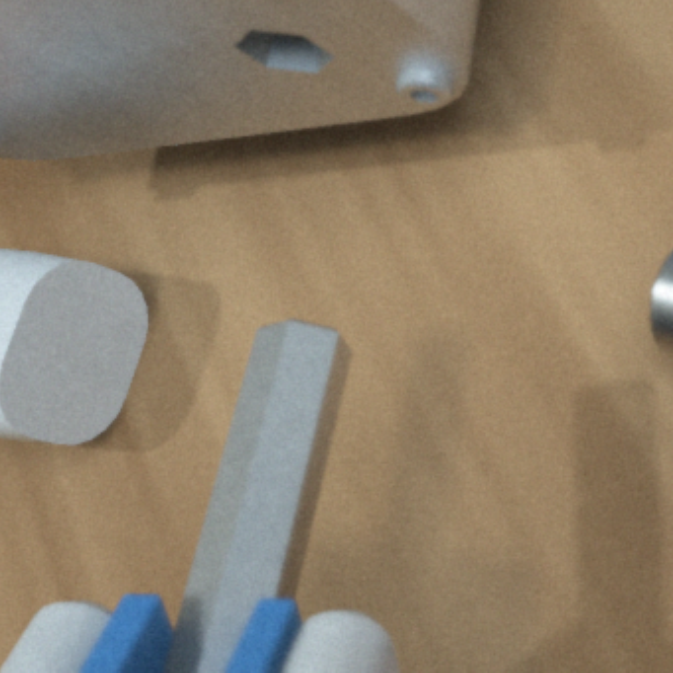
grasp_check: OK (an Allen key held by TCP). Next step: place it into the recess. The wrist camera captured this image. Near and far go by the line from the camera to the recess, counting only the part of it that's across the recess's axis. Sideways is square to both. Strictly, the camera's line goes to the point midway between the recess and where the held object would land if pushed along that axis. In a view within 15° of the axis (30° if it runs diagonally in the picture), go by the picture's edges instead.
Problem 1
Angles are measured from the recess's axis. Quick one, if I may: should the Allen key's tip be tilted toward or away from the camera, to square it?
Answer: Toward

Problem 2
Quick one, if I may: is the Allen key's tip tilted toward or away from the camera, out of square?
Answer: Away

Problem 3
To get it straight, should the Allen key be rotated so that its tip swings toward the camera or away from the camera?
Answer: Toward the camera

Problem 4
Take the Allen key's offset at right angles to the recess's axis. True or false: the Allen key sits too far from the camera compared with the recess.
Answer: False

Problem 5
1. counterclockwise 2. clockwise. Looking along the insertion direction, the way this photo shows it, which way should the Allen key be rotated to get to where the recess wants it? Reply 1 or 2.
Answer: 1

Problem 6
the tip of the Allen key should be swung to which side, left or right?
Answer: left

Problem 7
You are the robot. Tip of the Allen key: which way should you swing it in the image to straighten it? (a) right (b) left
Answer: b

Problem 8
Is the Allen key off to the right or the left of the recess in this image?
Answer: The right

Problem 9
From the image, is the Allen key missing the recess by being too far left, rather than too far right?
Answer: No
